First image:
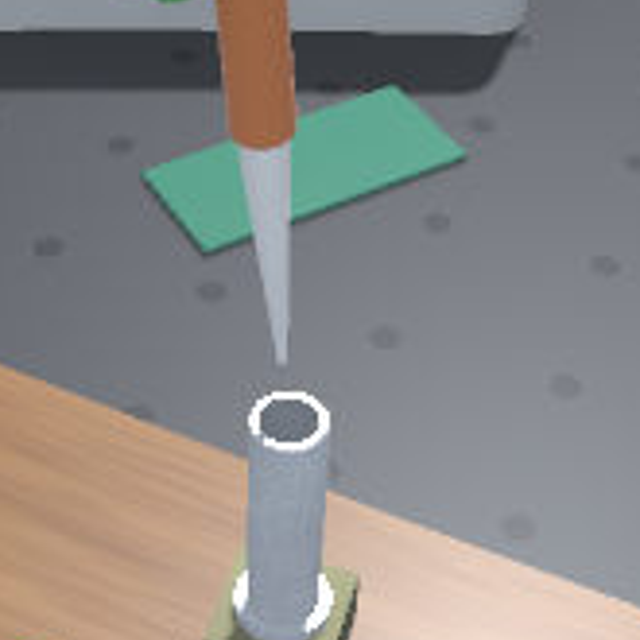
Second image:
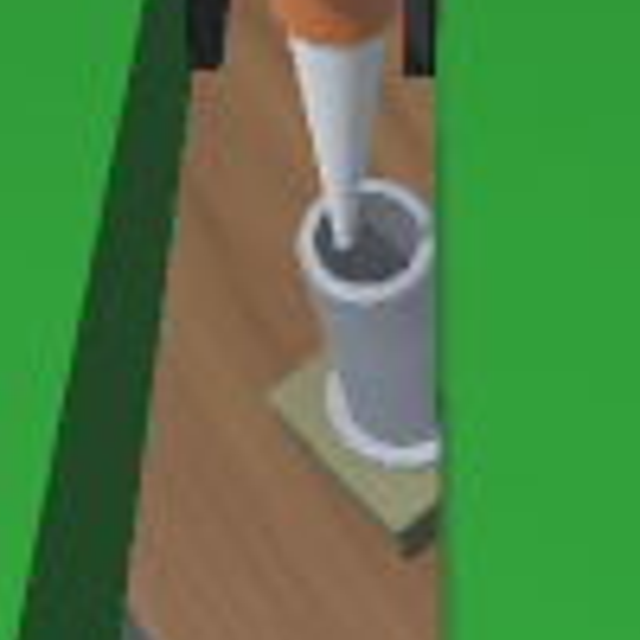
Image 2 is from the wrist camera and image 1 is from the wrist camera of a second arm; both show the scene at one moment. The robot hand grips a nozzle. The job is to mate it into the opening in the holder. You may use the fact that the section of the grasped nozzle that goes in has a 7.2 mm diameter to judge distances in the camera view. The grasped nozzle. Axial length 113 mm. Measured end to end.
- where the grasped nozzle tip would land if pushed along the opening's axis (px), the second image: (354,278)
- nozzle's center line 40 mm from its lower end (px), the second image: (337,22)
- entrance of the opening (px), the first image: (289,420)
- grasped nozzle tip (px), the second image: (345,241)
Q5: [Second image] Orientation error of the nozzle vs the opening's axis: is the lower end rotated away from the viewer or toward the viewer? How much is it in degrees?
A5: away, 1°
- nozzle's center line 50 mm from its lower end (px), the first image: (259,91)
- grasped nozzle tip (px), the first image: (282,361)
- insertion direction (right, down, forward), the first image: [0.03, 0.73, 0.68]
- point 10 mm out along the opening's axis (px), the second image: (356,193)
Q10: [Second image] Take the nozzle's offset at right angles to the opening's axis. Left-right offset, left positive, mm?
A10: 1.9 mm
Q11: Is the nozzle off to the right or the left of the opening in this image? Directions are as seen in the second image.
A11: The left
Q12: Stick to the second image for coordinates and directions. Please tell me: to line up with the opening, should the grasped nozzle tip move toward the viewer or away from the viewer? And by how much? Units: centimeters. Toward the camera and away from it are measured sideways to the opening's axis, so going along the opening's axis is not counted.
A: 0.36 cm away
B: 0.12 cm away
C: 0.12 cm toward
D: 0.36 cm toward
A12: A
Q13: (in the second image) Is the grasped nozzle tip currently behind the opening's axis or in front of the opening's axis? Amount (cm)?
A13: in front, 0.36 cm
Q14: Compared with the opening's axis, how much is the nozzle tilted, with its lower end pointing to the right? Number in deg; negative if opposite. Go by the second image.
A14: -4
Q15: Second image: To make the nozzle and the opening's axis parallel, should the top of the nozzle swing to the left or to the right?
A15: left
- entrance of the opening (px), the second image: (367,238)
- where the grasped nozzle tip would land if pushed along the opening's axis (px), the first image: (281,400)
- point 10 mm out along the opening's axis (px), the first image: (290,373)
